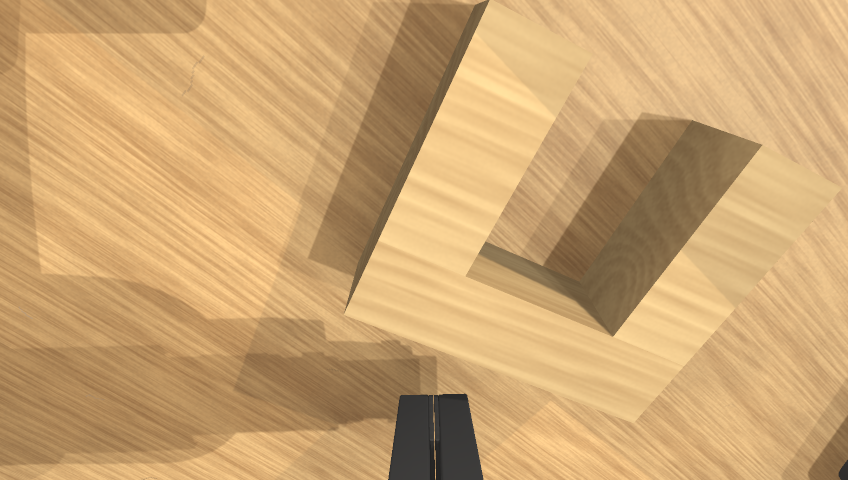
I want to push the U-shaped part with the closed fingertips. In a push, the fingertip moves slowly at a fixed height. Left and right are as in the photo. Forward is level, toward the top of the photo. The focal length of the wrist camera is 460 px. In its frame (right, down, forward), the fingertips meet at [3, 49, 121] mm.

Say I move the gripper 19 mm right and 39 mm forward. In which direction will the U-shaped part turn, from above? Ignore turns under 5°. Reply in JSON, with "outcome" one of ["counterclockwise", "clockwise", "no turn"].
{"outcome": "no turn"}

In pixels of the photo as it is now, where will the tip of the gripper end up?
[517, 301]
